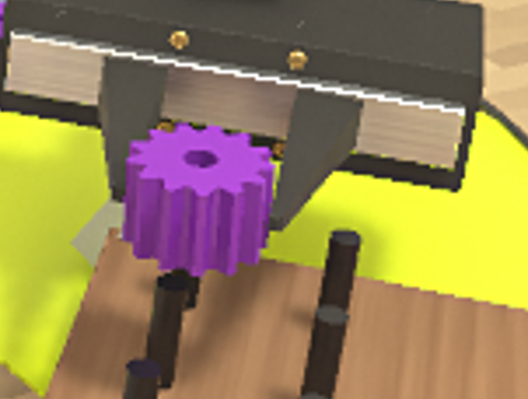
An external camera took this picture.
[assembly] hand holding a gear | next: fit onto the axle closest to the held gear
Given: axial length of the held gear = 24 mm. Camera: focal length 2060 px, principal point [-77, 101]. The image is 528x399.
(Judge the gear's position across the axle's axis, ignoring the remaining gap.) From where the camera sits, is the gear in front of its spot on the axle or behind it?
behind

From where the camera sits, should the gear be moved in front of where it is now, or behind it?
in front

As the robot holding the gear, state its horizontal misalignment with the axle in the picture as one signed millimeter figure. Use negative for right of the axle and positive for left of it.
-4 mm

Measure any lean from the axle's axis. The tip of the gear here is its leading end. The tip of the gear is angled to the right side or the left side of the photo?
It is angled to the right side.

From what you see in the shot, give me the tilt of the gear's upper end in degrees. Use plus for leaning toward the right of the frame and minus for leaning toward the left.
-4°

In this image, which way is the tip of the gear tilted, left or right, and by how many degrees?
Right, 4 degrees
